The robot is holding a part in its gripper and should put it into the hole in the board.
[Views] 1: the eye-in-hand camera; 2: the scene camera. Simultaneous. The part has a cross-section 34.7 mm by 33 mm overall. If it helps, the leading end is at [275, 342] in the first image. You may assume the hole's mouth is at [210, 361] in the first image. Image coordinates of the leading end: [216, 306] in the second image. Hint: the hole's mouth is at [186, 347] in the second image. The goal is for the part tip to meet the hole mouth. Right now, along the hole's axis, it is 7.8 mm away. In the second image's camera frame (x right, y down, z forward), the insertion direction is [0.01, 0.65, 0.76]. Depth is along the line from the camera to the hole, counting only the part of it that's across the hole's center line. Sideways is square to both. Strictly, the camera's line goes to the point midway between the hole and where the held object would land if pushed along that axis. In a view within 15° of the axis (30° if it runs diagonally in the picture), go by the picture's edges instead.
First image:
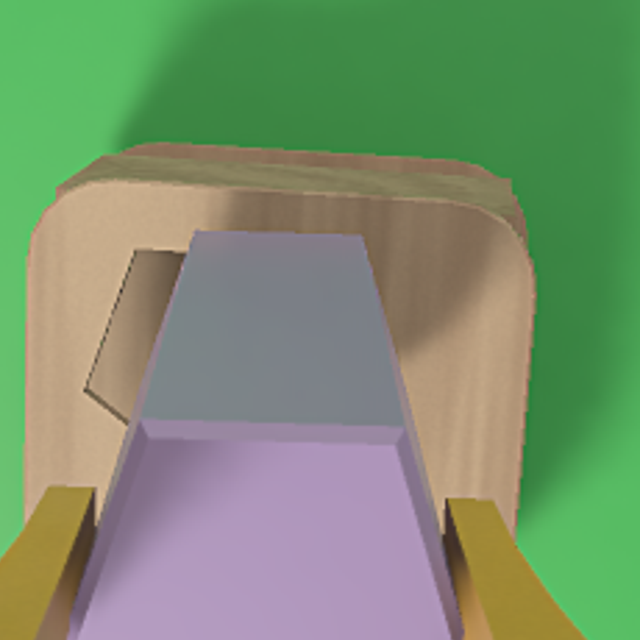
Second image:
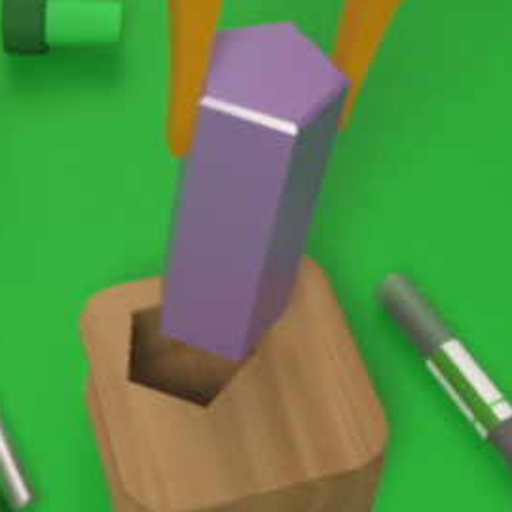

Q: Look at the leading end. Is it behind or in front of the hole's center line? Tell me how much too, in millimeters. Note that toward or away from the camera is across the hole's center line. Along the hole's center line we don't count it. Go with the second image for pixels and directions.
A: Behind, 8.1 mm

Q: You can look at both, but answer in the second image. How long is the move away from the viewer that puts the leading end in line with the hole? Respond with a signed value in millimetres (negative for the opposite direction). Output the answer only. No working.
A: -8.1

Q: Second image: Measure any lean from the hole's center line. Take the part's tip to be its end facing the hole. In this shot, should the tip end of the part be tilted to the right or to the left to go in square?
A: It should be tilted to the right.

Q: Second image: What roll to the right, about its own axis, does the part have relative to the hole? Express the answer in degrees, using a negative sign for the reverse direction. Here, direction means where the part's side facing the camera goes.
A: +1.0

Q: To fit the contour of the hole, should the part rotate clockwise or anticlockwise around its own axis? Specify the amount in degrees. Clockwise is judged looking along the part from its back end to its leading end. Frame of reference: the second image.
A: Clockwise, 1.0°

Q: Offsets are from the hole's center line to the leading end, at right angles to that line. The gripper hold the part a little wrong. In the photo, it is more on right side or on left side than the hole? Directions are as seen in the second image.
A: Right side

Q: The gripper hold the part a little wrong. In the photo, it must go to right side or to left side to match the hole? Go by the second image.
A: Left side
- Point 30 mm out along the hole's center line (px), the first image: [174, 424]
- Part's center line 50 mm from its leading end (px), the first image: [271, 459]
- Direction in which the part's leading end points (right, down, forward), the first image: [0.02, -0.24, 0.97]
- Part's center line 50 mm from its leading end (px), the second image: [243, 182]
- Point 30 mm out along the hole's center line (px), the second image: [188, 281]
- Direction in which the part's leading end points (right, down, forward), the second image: [-0.09, 0.68, 0.73]
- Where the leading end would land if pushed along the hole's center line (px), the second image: [215, 323]
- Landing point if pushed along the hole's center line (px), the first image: [281, 328]

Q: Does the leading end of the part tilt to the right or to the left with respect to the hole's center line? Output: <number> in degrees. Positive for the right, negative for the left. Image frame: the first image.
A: -5.1

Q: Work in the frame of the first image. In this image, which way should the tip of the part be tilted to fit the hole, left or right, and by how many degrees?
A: Right, 5.1 degrees
